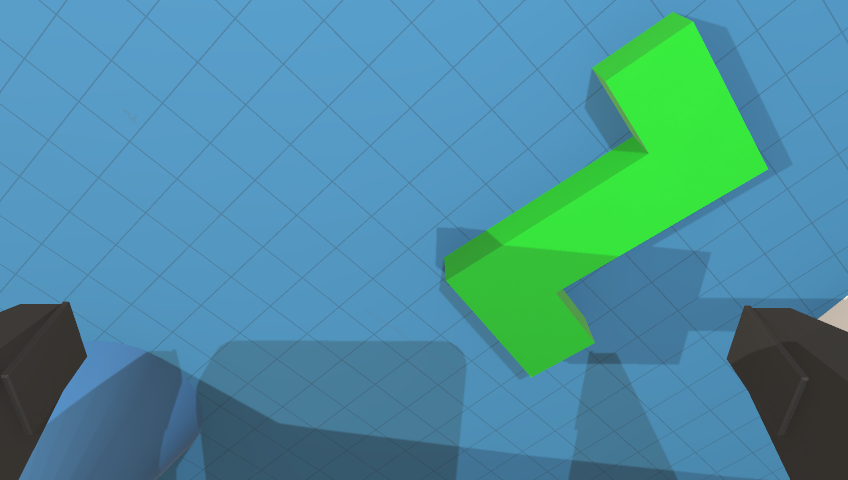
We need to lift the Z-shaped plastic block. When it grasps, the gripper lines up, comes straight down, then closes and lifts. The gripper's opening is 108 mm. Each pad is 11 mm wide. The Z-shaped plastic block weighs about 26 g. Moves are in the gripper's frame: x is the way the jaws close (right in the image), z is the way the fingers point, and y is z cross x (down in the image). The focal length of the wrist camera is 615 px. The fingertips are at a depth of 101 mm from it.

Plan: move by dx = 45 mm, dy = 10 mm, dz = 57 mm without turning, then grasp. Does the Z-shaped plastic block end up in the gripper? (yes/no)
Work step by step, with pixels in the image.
Open fingertips: (375, 221) and (797, 225)
Their height above the table: 6 mm
Way in: clear.
The fingers overlap it by 5 mm from their tips.
Width at the pads: 47 mm
Once gripped, the pads press on it about 5° from head-on.
Weight: about 26 g
Center of mass: (593, 216), 2 mm horizontally from the middle of where it's gripped
The pads can hold that.
Answer: yes

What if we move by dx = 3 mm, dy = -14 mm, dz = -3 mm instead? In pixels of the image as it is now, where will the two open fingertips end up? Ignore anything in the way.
(64, 268) and (785, 273)

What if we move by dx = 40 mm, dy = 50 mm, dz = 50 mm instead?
(359, 362) and (747, 364)

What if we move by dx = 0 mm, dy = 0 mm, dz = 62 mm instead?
(195, 176) and (624, 180)

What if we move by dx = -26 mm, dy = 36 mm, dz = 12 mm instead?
(26, 430) and (541, 431)

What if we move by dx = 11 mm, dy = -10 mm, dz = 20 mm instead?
(174, 218) and (758, 223)
